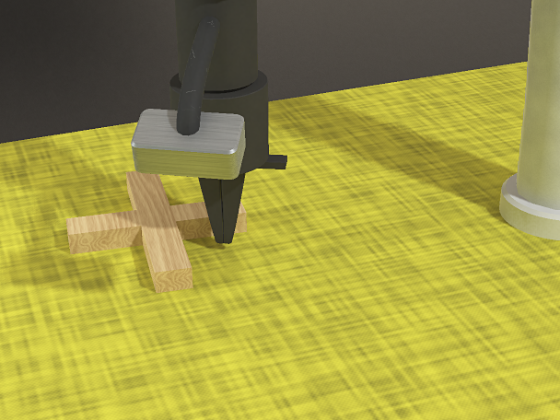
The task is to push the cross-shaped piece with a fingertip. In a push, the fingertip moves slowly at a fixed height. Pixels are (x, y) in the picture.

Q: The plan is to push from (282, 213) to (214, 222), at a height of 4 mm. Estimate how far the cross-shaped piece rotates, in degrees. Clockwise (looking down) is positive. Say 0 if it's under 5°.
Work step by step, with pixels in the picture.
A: In the picture, it goes mostly left.
The center of mass is at (156, 225).
The push's line passes through the center of mass.
Pushing left, through the center of mass, slides it with almost no turn.
Answer: 0
